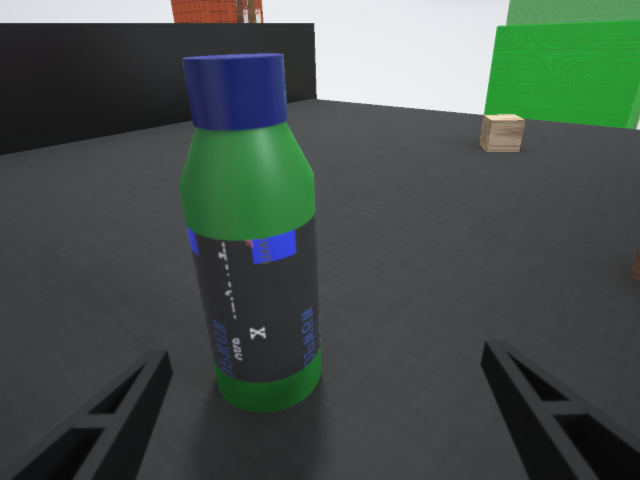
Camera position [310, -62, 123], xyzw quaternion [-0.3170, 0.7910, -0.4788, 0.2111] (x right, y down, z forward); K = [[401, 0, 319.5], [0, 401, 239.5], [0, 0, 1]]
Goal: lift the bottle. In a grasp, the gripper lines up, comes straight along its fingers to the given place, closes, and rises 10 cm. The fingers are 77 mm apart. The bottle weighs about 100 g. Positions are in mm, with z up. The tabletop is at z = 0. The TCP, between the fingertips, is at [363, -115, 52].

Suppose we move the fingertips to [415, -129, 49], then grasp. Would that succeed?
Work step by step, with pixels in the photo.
Open fingertips: [141, 275] and [358, 269]
Their height above the table: 49 mm
Way in: clear.
The fingers overlap it by 19 mm from their tips.
Width at the pads: 41 mm
Once gripped, the pads press on it about 5° from head-on.
Weight: about 100 g
Center of mass: [257, 260]
The pads can hold that.
Answer: Yes.

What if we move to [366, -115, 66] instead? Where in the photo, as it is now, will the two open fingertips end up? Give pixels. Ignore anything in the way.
[154, 311] and [479, 301]

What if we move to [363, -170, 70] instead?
[324, 225] and [571, 217]

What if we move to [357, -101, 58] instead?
[116, 393] and [488, 382]

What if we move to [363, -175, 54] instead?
[336, 263] and [564, 256]

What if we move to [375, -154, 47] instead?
[266, 294] and [499, 287]

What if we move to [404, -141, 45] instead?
[188, 283] and [401, 277]

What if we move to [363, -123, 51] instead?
[200, 349] and [496, 340]

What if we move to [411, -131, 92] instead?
[118, 155] and [374, 147]
